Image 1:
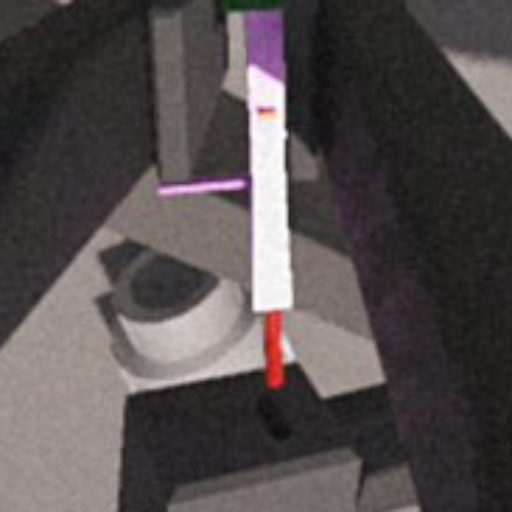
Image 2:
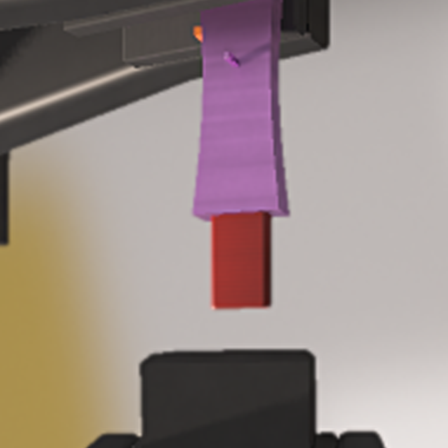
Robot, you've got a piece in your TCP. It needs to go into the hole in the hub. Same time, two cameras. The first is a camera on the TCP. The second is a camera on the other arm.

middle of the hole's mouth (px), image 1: (272, 417)
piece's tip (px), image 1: (272, 365)
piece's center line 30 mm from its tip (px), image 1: (263, 83)
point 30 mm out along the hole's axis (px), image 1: (300, 131)
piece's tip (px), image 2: (241, 308)
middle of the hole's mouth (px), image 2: (224, 351)
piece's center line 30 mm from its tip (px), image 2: (240, 19)
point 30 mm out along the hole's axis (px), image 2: (218, 52)
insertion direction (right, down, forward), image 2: [0.01, 1.00, 0.09]
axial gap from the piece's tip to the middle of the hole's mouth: 4 mm
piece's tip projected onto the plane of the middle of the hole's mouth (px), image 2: (242, 351)
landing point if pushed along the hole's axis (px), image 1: (268, 405)
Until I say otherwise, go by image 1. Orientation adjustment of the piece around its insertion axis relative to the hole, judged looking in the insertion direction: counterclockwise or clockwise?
counterclockwise
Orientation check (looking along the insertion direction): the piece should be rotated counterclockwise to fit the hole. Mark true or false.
True
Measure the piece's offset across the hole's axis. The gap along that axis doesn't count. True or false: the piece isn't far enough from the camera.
False
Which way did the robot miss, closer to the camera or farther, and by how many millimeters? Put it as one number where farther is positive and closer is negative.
+2 mm
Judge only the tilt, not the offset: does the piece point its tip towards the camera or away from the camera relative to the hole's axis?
away
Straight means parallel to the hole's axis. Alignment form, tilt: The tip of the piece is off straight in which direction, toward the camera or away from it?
The tip is off straight by 2° away from the camera.
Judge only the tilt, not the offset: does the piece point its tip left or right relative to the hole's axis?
right
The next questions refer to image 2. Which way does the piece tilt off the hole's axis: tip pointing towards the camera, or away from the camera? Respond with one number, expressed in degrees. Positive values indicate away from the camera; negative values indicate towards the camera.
-7
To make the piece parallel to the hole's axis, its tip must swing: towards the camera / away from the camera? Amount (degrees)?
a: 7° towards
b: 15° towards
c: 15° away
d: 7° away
d
